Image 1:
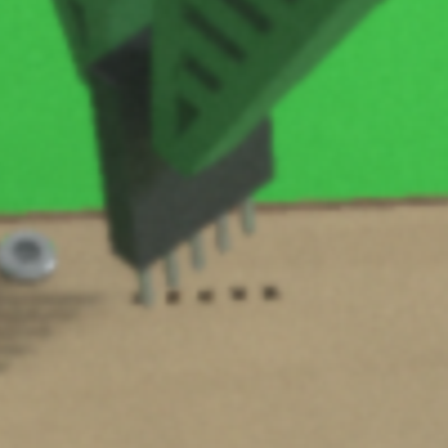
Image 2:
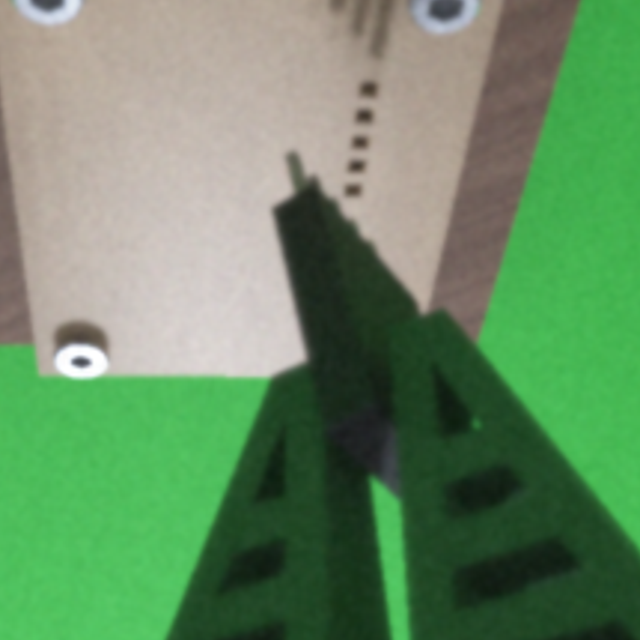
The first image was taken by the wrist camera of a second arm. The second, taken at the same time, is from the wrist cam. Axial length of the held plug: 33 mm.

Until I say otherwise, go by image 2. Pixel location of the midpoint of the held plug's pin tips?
(331, 201)
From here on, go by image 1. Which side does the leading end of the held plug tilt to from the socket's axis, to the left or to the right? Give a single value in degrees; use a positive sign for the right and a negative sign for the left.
9
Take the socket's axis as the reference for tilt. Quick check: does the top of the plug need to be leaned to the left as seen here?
No.
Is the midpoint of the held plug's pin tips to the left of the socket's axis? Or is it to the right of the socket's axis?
left
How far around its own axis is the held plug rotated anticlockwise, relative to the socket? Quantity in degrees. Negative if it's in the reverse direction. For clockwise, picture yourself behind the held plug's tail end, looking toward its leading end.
36
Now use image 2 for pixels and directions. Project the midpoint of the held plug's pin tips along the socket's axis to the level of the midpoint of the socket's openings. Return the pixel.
(325, 128)
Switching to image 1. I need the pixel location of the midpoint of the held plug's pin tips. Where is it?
(198, 267)
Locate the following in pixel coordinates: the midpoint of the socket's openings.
(205, 295)
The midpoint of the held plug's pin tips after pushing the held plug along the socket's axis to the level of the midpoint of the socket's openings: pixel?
(191, 323)
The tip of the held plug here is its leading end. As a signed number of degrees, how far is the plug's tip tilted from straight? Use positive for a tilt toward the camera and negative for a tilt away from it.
+5°
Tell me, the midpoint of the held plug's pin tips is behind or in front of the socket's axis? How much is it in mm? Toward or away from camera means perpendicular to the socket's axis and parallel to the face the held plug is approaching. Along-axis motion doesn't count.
in front, 4 mm
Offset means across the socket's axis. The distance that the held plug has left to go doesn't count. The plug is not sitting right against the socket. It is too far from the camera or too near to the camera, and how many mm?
Too near to the camera, by 4 mm.
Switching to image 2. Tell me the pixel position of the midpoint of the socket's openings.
(360, 142)
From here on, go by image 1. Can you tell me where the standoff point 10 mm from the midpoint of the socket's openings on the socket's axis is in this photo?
(212, 236)
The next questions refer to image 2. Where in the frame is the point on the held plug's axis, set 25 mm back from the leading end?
(388, 400)
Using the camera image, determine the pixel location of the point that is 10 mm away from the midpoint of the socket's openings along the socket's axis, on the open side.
(368, 217)
